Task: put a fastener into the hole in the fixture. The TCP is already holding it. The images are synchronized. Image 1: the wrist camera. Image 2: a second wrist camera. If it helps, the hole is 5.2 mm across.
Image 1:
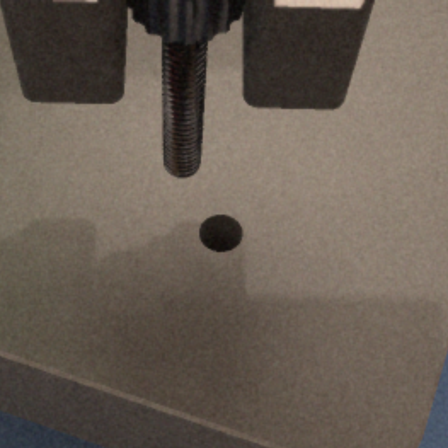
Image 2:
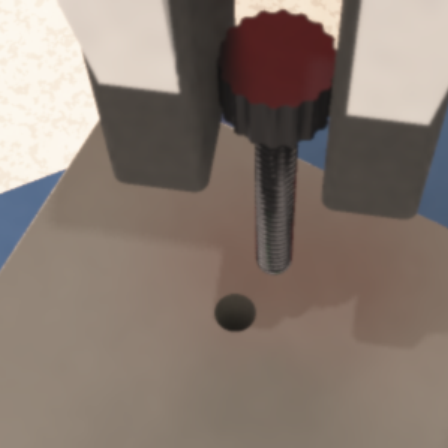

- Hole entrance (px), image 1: (220, 233)
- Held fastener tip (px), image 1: (182, 162)
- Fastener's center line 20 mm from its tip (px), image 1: (185, 8)
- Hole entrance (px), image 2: (235, 312)
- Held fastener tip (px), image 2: (273, 260)
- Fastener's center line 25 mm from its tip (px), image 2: (278, 62)
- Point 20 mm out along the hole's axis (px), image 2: (229, 214)
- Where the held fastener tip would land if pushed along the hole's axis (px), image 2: (272, 316)
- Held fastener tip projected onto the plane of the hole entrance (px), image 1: (181, 234)

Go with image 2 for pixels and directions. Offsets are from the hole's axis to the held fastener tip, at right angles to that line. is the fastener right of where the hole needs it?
yes

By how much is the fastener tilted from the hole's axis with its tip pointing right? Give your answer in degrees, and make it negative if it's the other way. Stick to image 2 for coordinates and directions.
0

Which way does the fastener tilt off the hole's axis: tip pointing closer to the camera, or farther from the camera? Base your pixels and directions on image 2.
Closer

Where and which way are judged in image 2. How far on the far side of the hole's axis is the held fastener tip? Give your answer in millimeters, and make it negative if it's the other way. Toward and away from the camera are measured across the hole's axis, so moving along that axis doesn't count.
-0.5
